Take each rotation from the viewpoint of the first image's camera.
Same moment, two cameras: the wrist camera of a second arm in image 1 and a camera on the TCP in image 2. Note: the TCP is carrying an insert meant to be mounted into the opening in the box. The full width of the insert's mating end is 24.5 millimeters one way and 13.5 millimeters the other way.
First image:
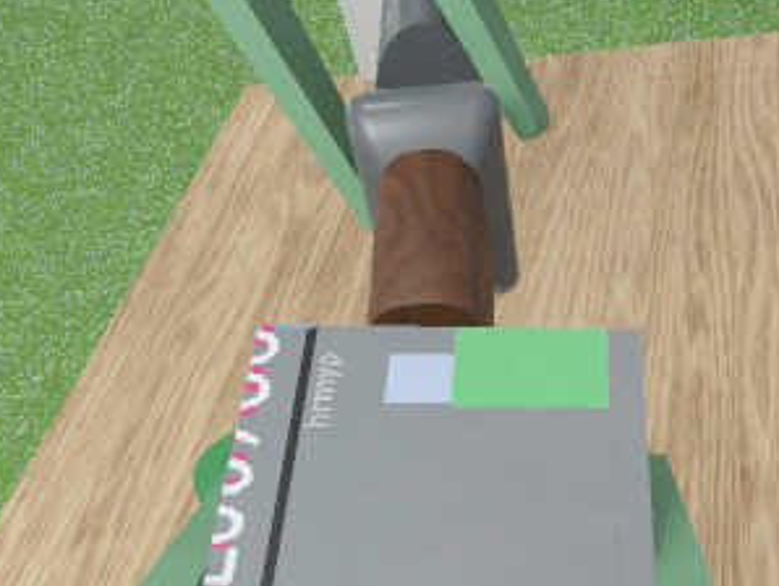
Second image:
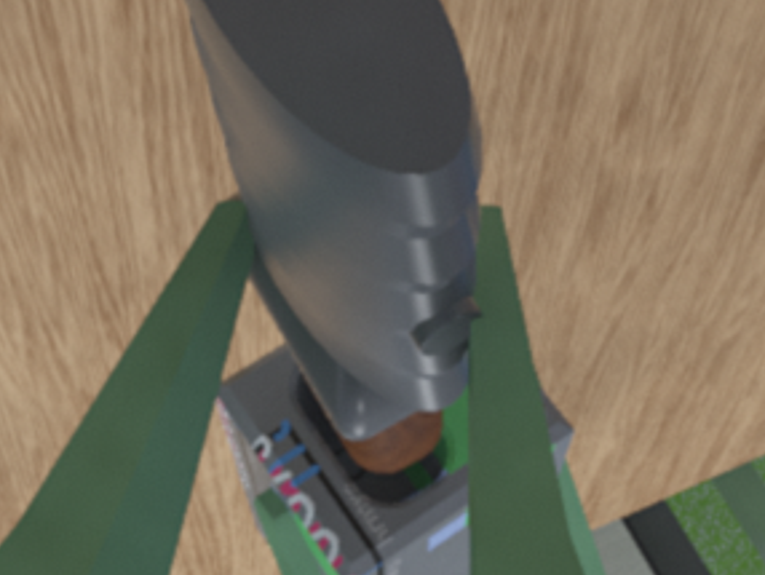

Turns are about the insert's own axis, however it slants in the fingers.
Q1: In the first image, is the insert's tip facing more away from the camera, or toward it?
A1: toward
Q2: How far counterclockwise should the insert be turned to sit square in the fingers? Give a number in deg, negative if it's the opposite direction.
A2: +32
